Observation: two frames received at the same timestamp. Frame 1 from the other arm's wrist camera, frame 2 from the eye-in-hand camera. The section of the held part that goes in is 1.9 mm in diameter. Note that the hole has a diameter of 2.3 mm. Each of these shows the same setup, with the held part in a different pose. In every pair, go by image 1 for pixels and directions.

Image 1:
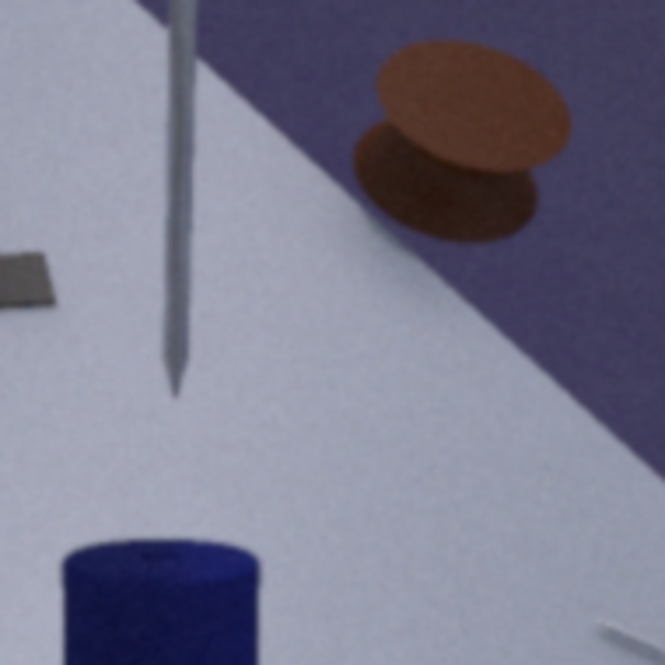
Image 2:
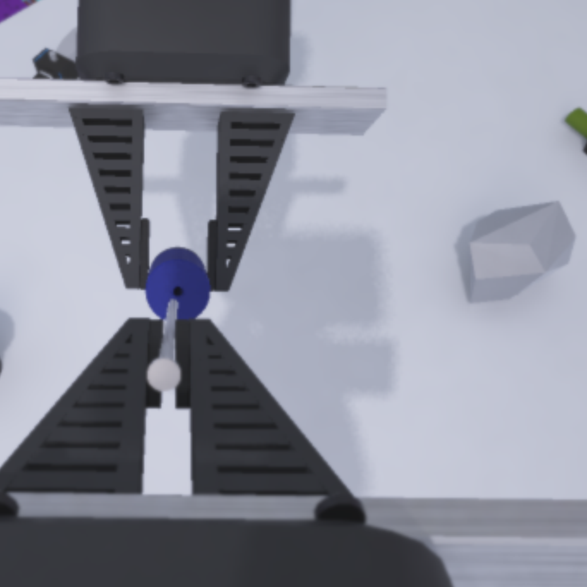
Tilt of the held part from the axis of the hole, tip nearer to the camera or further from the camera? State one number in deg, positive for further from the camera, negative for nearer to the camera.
3
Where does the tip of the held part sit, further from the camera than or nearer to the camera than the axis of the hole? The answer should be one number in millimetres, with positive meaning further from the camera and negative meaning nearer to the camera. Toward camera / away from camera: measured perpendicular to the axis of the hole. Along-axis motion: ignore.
0.0
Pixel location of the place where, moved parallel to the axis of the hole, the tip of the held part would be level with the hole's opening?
[174, 556]
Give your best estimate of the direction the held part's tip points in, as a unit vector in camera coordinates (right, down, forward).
[-0.02, 0.95, 0.32]
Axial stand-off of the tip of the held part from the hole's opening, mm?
12.1 mm

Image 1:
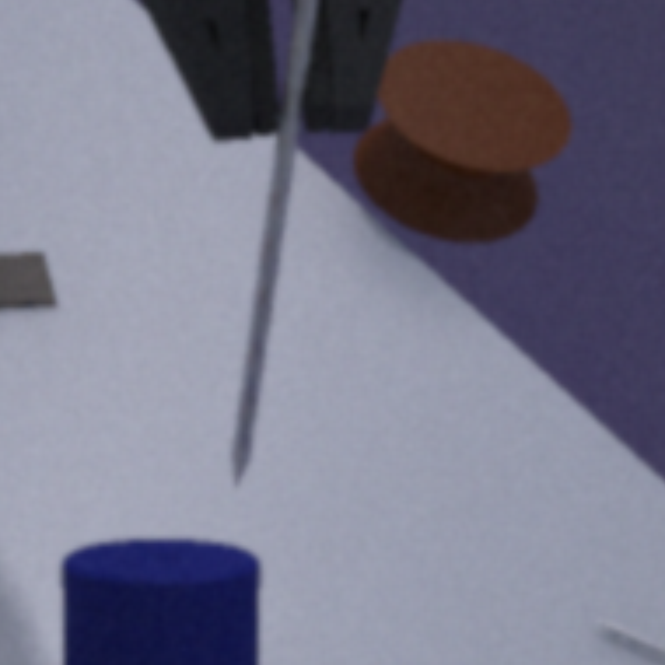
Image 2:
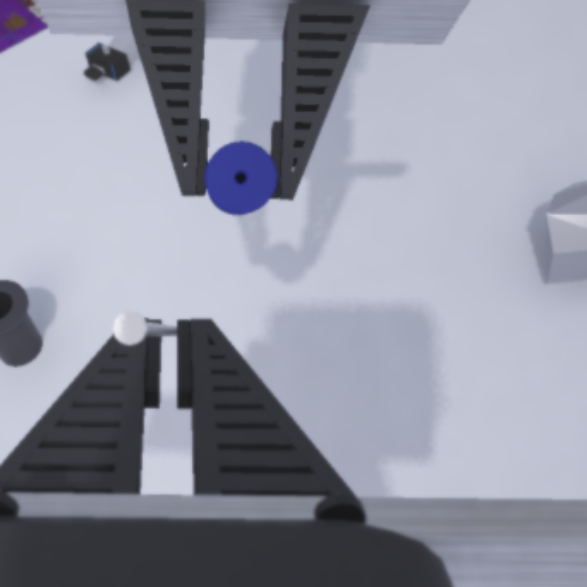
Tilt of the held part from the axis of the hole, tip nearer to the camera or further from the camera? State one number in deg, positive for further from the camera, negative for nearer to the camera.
9
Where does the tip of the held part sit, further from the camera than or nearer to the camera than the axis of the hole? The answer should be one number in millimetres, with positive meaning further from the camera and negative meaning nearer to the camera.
33.7
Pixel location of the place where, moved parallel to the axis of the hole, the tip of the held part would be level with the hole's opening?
[236, 487]
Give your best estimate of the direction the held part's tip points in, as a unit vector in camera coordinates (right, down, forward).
[-0.12, 0.90, 0.42]
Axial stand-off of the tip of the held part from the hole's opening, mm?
0.2 mm

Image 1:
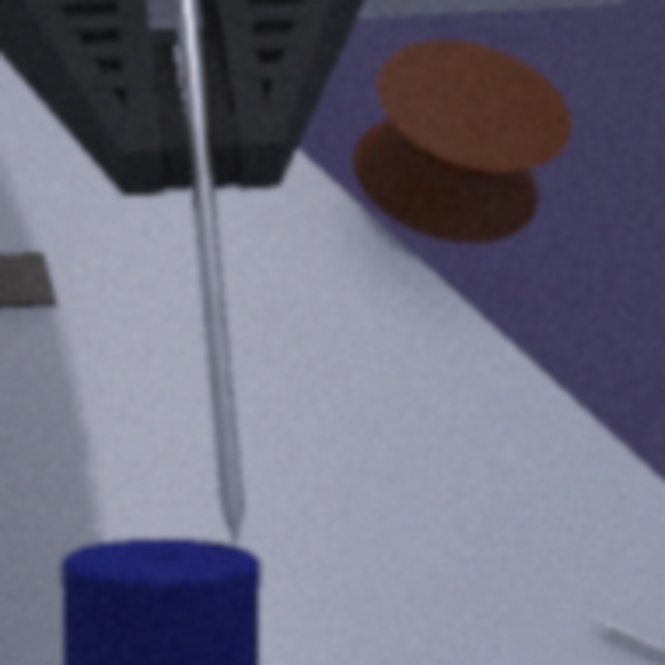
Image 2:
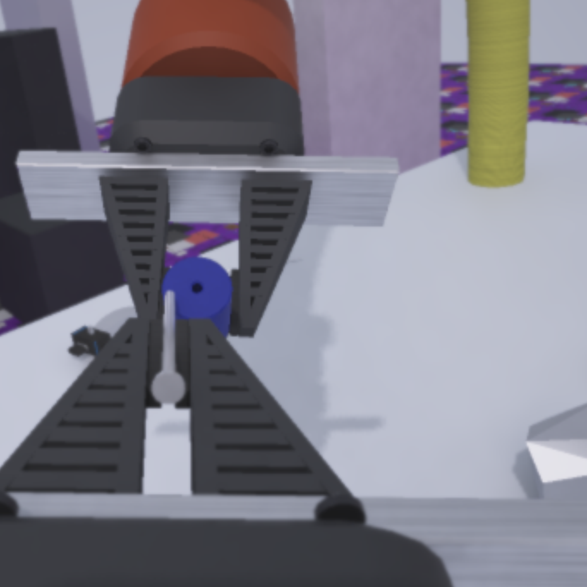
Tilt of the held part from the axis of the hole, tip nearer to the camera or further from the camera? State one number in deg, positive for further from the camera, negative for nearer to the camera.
-34
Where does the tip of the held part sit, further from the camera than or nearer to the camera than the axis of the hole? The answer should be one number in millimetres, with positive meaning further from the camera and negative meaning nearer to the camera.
1.9
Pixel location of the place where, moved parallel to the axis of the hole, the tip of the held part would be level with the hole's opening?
[235, 552]
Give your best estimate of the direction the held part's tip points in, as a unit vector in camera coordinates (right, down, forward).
[0.07, 0.95, -0.31]
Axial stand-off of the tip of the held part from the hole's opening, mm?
0.8 mm

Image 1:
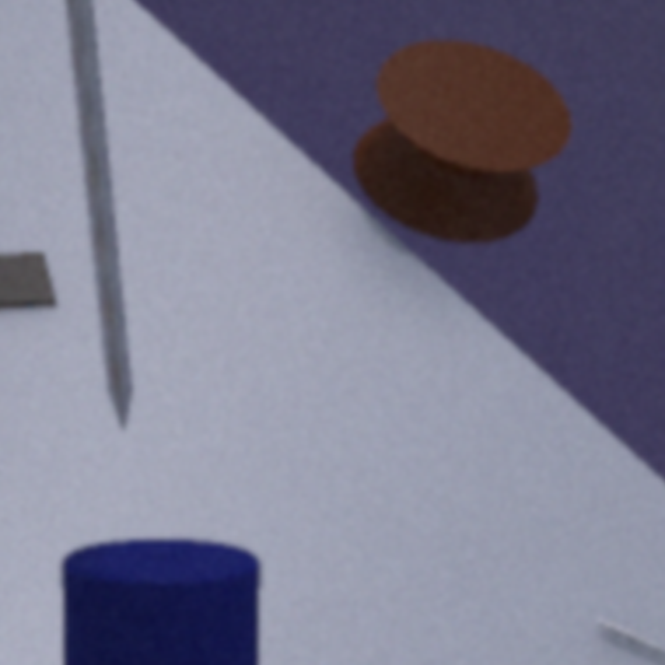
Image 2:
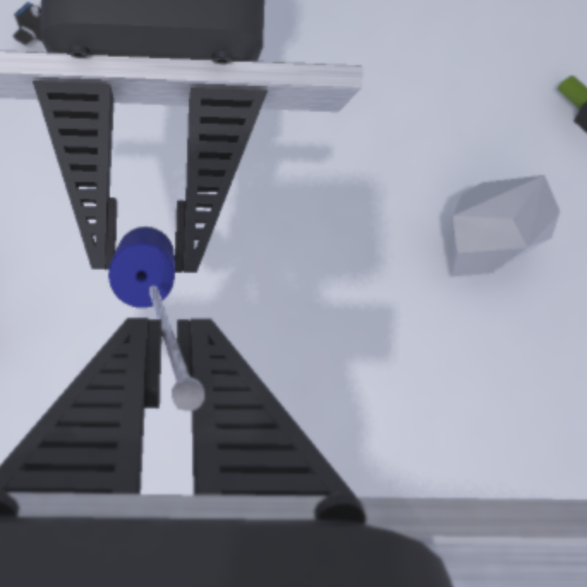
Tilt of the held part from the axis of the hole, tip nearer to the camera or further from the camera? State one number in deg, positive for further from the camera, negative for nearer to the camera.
1
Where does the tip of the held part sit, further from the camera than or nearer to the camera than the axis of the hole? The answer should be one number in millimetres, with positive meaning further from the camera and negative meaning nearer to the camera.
0.1
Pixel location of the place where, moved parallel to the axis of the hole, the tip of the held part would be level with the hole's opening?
[124, 556]
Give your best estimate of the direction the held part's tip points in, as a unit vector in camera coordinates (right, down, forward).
[0.10, 0.95, 0.29]
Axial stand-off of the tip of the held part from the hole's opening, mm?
9.7 mm

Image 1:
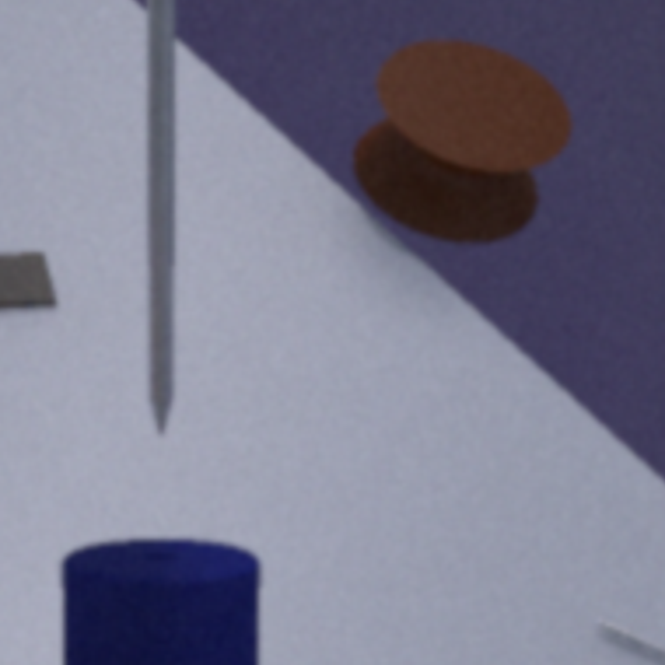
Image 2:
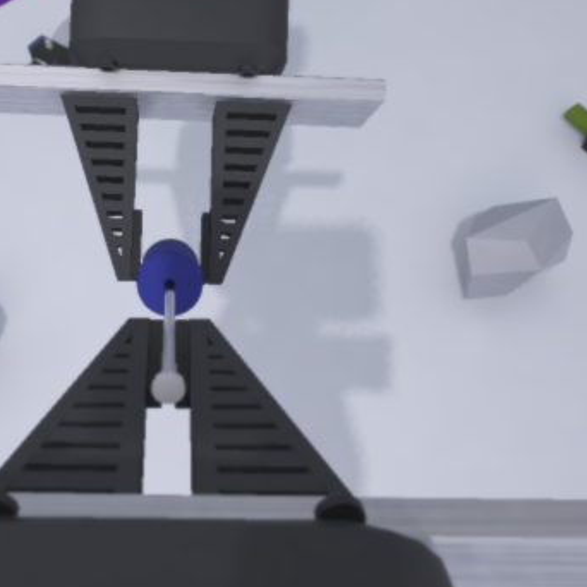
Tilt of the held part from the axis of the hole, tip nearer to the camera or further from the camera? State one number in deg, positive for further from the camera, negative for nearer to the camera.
0
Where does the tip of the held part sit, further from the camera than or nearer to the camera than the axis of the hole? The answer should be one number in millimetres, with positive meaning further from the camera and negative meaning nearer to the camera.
0.0
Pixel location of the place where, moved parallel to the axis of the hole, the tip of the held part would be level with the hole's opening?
[160, 556]
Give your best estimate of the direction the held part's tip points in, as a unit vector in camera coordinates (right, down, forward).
[0.00, 0.96, 0.27]
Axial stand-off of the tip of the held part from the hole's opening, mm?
9.3 mm
